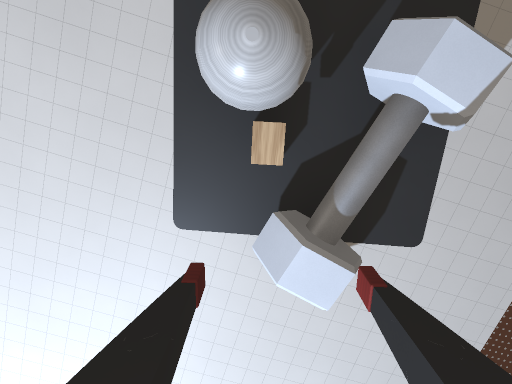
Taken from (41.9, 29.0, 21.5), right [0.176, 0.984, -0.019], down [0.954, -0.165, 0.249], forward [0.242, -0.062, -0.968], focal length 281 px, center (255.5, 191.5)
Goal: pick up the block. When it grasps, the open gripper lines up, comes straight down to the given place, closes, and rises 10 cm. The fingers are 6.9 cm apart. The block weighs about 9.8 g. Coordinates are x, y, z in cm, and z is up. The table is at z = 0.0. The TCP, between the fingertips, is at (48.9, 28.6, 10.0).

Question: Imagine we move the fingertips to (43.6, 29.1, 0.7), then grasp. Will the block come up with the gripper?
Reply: Yes.

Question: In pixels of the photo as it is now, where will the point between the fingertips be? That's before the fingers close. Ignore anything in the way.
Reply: (266, 142)
